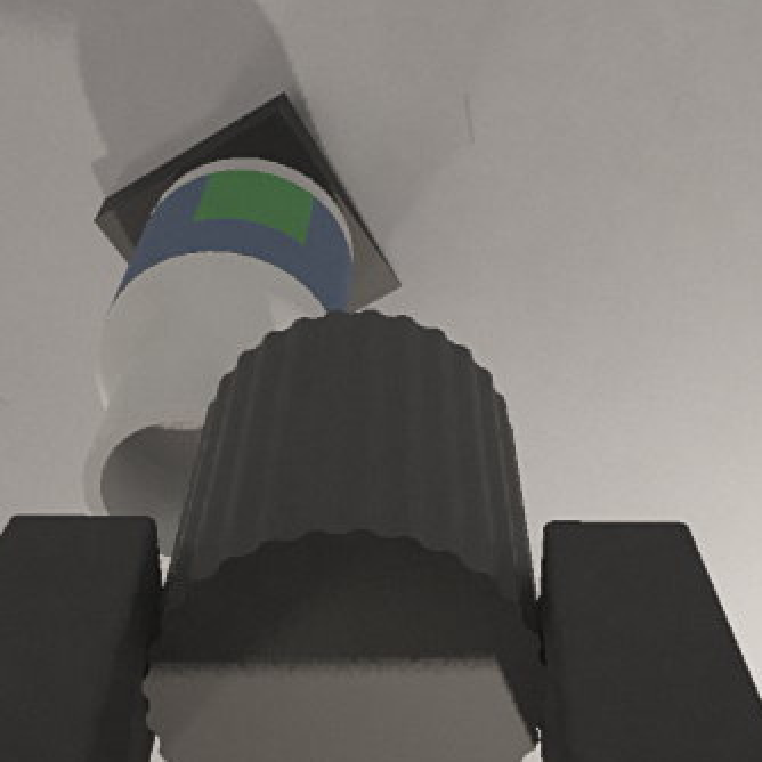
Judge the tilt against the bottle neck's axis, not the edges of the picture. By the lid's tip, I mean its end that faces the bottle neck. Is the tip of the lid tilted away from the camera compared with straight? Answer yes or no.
yes
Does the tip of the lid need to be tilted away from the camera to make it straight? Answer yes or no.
no
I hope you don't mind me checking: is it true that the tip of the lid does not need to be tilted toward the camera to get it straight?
No
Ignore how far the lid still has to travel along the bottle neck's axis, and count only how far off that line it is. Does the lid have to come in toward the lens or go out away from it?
out
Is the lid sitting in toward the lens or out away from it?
in
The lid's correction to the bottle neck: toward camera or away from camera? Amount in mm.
Away from camera, 21.5 mm.
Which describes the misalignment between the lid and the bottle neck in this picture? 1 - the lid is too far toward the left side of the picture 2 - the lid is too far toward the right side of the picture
2
